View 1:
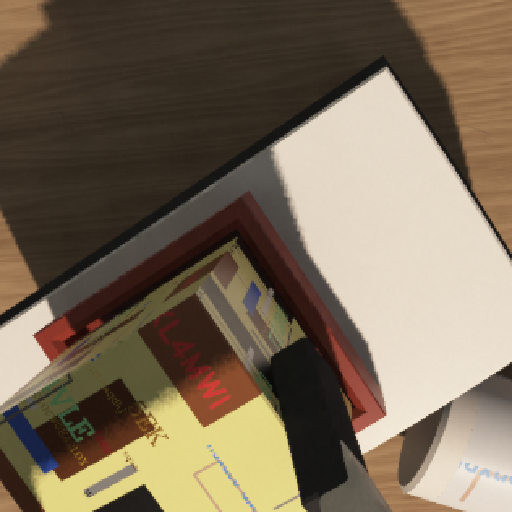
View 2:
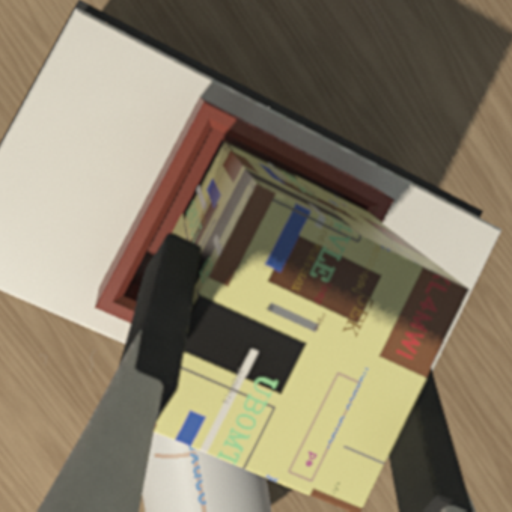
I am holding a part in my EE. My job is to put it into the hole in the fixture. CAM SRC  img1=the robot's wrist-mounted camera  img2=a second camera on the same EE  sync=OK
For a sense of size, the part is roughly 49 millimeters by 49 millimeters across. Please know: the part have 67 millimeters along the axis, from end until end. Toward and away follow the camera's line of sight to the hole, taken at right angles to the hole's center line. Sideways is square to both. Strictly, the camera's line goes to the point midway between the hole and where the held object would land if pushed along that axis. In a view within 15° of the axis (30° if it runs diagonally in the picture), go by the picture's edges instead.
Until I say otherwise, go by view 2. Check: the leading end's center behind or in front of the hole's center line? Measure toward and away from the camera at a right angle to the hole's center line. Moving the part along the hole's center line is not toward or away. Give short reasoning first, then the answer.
View 2: leading end at (257, 253), hole at (250, 251)
View 1: leading end at (211, 373), hole at (205, 378)
Let g be the gap along the axis, d the offset away from view 2's camera, and s the offset to the right in view 2
s ≈ 1.4 mm
In view 2 it looks 1.3 mm out along the axis: 0.31 g + 0.95 d - 0.01 s = 1.3
In view 1 it looks -1.6 mm out along the axis: 0.33 g - 0.35 d - 0.88 s = -1.6
Solving: g = 0.3 mm, d = 1.3 mm
So: Behind
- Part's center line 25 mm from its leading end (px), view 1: (195, 407)
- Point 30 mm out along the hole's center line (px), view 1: (185, 420)
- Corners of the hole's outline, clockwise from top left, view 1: (60, 343), (235, 229), (355, 410), (177, 510)
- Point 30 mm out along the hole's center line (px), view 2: (267, 287)
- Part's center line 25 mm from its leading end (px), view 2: (272, 282)
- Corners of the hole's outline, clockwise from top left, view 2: (212, 127), (371, 208), (288, 372), (122, 298)
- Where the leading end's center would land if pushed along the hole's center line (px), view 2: (257, 253)
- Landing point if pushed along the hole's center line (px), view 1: (211, 373)

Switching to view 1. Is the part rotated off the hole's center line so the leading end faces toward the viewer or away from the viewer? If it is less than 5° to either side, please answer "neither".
neither
